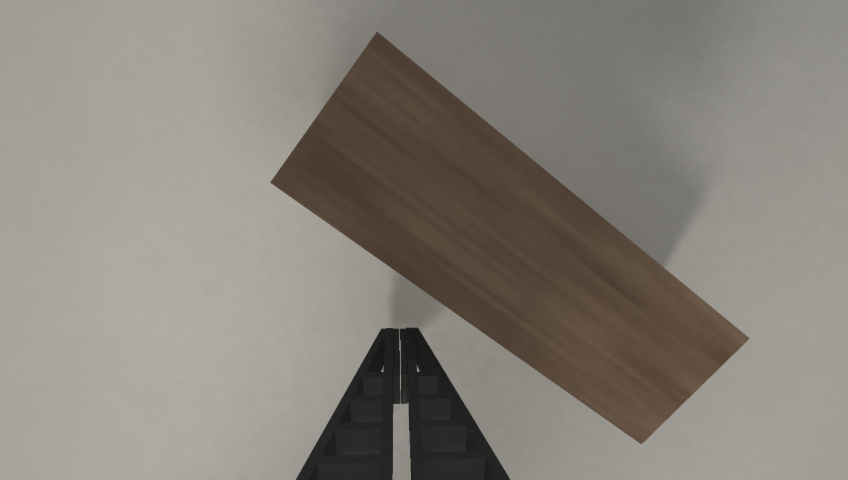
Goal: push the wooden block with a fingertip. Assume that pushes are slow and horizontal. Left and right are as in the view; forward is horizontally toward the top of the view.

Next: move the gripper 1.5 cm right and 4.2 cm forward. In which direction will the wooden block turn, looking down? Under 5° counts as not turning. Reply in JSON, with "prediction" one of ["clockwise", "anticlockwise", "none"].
{"prediction": "clockwise"}

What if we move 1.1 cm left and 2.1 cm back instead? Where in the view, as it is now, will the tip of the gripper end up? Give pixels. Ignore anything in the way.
[366, 398]
